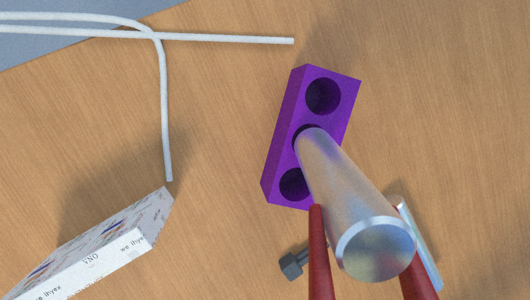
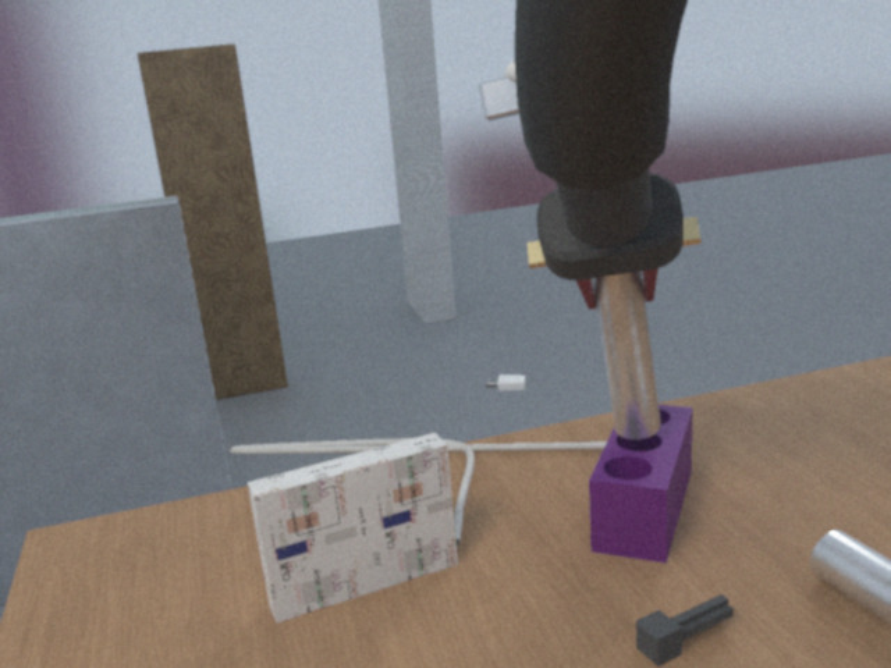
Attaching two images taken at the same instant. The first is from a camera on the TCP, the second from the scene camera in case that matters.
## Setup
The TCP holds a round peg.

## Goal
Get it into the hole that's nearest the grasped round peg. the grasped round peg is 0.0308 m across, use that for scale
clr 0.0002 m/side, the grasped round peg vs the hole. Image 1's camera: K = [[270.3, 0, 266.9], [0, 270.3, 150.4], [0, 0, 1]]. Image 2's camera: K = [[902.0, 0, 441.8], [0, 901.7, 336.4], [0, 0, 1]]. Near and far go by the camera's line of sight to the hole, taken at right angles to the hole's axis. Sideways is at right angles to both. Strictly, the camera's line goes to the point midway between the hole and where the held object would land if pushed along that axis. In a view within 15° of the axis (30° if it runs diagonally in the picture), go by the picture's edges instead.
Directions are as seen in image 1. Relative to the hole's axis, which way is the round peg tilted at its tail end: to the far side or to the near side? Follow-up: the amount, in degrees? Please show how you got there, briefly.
Tip at (312, 145)
50 mm back along its center line: (327, 170)
If it were straight, that would be at (337, 159)
The difference has a component of 2.5 px to the near side
At about 1.45 px/mm, that's 2.5 / 1.45 = 1.7 mm
Its tail end leans asin(1.7 / 50) = 2° that way, so its tip points to the far side
Answer: Near side, 2°
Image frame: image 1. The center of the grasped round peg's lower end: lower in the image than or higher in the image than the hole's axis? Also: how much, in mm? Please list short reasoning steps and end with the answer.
Tip at (312, 145), hole at (309, 141)
Gap along the axis ≈ 10.2 mm
Pushed straight in, it lands at (308, 143)
Its miss has a component of 1.4 px toward the bottom of the picture
Scale that way ≈ 1.19 px/mm
Offset = 1.4 / 1.19 = 1.2 mm
Answer: Lower, 1.2 mm
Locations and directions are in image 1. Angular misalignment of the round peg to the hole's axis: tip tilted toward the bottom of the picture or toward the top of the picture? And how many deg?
Up, 11°
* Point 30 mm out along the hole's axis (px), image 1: (321, 148)
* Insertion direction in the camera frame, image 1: [-0.15, -0.20, 0.97]
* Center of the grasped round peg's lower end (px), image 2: (638, 428)
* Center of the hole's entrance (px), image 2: (638, 440)
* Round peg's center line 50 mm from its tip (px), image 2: (629, 366)
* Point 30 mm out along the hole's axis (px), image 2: (638, 401)
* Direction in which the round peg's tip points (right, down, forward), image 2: [0.21, 0.86, 0.46]
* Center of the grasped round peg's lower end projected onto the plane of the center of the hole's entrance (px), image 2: (638, 441)
